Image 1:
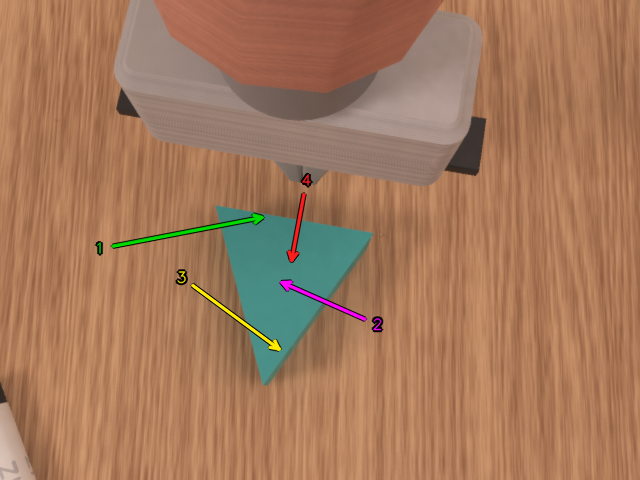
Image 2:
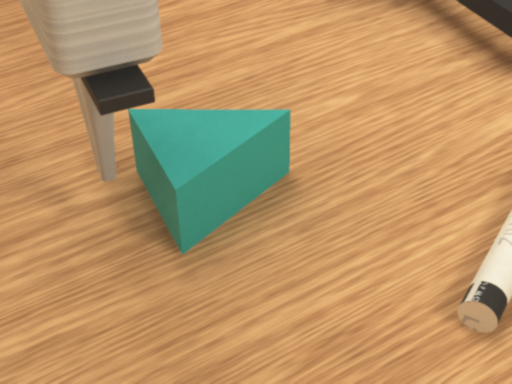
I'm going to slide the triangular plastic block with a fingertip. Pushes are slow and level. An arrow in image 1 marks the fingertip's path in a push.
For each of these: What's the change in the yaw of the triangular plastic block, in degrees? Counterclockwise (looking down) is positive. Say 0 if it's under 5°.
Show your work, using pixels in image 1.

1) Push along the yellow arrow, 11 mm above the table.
Center of mass: (285, 279)
Path: (192, 285) to (278, 348)
Looking along the push, its line passes 26 mm right of the center of mass.
Pushing on the right turns it counterclockwise.
Answer: 27
